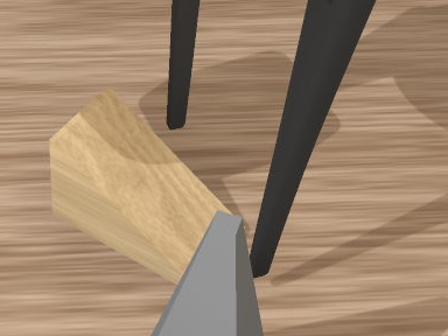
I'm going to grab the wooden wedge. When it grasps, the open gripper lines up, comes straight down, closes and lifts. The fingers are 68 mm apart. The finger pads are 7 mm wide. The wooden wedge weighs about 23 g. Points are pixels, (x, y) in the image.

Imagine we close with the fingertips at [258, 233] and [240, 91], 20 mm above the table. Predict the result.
The fingers miss it, and close on air.
